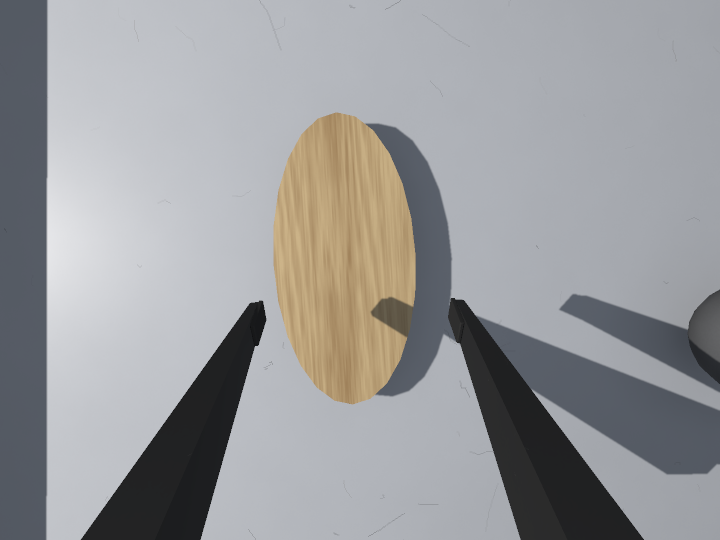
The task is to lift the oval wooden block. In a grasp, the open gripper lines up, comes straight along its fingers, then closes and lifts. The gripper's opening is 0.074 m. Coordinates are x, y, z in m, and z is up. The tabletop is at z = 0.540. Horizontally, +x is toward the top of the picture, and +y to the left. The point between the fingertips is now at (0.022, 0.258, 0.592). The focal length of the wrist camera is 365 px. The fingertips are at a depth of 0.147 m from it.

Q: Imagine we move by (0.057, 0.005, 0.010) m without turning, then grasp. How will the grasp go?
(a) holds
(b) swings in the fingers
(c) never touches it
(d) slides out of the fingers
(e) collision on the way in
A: c

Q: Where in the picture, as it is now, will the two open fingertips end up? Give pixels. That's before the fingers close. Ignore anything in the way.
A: (243, 158) and (444, 156)

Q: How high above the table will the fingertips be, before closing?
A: 0.063 m
